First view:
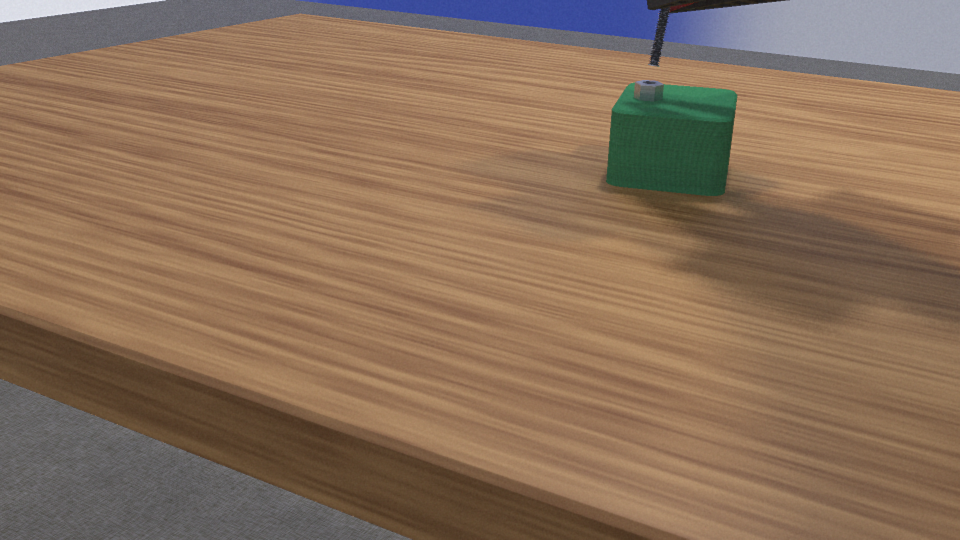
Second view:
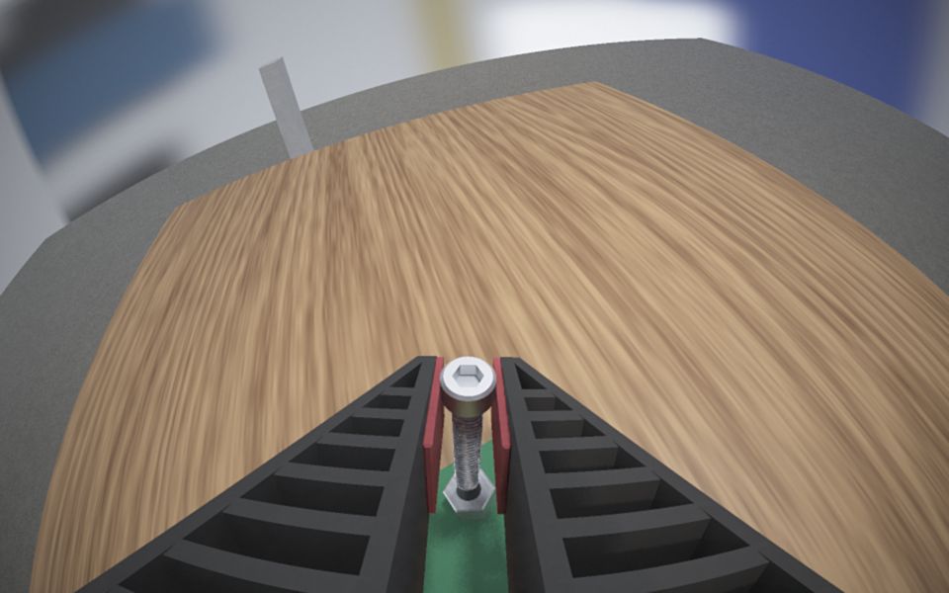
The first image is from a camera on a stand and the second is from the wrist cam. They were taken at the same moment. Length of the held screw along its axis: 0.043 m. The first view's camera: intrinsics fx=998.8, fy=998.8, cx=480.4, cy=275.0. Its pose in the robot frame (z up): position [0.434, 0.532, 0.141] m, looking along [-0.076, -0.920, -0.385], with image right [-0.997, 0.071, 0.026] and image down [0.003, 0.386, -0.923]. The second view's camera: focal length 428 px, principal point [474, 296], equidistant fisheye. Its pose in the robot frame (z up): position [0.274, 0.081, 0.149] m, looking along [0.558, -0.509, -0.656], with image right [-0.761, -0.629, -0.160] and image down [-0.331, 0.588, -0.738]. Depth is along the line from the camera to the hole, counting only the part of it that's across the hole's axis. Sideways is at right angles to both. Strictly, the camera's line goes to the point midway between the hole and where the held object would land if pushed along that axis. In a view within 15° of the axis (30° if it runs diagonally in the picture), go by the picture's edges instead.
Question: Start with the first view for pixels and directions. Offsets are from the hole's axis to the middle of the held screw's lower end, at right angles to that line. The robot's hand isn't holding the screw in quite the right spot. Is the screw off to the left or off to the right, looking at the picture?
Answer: It's off to the right.
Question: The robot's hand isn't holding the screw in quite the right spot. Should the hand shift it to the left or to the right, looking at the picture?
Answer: It should shift it to the left.
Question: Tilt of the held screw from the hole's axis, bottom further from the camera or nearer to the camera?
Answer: Nearer
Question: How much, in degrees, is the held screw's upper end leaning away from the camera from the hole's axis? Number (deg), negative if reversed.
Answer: 8.2
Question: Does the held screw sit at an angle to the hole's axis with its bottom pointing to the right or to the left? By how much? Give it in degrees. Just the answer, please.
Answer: Left, 6.2 degrees
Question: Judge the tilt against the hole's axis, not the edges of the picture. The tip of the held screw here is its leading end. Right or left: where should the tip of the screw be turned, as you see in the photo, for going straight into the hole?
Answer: right
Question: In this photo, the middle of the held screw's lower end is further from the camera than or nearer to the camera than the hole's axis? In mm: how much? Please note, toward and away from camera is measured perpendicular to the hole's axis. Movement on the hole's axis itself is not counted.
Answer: 0 mm
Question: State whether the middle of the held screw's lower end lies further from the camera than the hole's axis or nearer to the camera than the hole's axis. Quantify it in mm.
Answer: 0 mm
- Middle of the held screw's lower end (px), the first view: [653, 65]
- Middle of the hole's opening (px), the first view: [649, 82]
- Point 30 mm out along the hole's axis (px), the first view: [655, 19]
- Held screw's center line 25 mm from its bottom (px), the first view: [664, 12]
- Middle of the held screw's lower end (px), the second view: [466, 480]
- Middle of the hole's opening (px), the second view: [468, 489]
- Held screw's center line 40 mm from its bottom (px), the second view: [468, 385]
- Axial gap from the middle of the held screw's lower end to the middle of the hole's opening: 8 mm
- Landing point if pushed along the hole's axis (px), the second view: [472, 492]
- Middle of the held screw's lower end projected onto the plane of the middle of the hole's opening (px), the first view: [652, 82]
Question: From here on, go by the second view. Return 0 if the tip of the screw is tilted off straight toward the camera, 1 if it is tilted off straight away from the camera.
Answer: 1
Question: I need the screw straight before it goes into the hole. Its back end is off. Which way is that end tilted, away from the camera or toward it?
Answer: Toward the camera.
